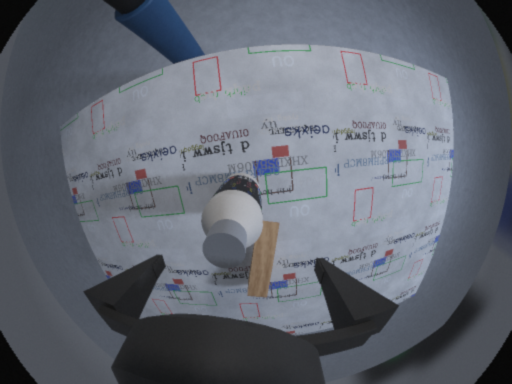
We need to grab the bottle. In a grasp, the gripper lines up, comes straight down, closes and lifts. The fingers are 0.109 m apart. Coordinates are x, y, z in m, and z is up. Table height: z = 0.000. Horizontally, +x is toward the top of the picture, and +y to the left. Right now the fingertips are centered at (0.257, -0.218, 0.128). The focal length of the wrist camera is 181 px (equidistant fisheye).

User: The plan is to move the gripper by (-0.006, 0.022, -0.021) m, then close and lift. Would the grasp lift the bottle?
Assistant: No.

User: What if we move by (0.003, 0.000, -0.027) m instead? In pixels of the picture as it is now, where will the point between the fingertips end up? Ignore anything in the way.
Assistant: (239, 241)

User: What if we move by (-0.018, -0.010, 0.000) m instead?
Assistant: (251, 285)

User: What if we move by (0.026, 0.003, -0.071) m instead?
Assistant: (239, 197)

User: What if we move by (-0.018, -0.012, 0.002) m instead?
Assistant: (254, 286)
